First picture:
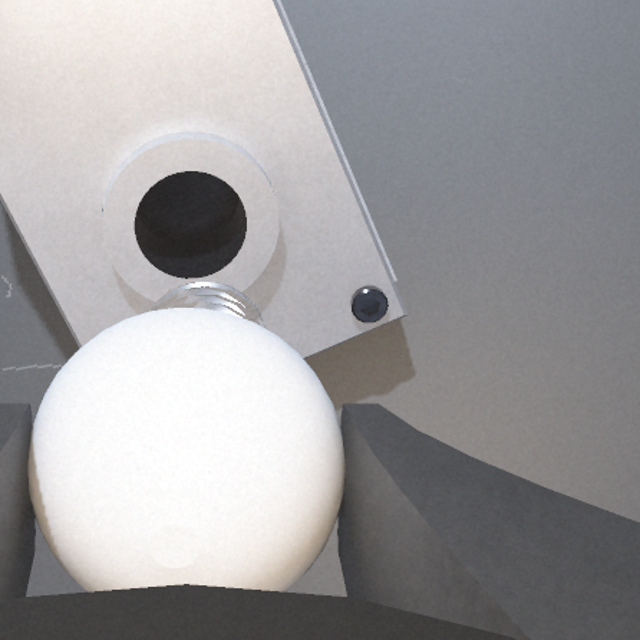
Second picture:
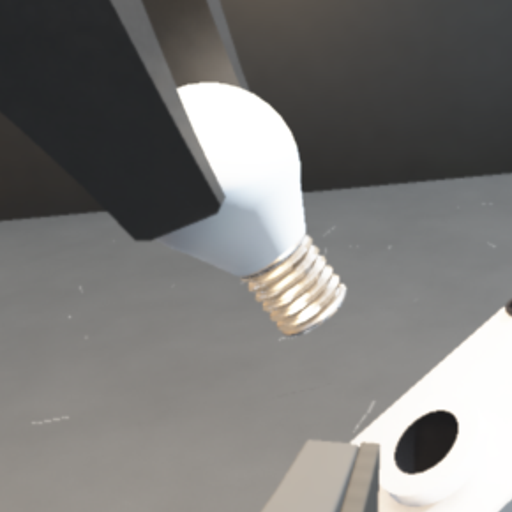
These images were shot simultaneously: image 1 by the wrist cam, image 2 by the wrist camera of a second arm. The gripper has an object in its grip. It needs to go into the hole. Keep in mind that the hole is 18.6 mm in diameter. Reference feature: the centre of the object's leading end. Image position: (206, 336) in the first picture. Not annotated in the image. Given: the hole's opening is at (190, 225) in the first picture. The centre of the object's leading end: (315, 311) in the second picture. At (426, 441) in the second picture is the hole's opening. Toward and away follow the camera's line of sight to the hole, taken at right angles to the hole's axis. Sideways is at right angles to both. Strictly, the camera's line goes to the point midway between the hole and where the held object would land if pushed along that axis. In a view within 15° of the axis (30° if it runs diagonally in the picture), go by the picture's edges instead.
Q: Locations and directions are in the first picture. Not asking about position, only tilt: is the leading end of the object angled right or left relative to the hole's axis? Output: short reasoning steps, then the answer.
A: Leading end at (206, 336)
50 mm back along its center line: (178, 521)
If it were straight, that would be at (233, 529)
The difference has a component of 53.5 px left
At about 9.81 px/mm, that's 53.5 / 9.81 = 5.5 mm
Its tail end leans asin(5.5 / 50) = 6° that way, so its leading end points right
Final answer: right
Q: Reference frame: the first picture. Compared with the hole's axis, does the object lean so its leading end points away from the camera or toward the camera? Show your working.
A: If it were straight, the object would be seen about 23° from end-on
It's seen about 22° from end-on
Its tail end leans 23 - 22 = 1° toward the camera, so its leading end points away from the camera
Final answer: away
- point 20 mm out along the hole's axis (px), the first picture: (196, 268)
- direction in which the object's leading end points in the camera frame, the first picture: [0.07, -0.39, 0.92]
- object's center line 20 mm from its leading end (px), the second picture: (262, 239)
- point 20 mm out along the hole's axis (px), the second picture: (381, 387)
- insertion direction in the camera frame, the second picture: [0.52, 0.75, 0.40]
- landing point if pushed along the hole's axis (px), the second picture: (424, 441)
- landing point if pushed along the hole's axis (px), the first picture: (190, 227)
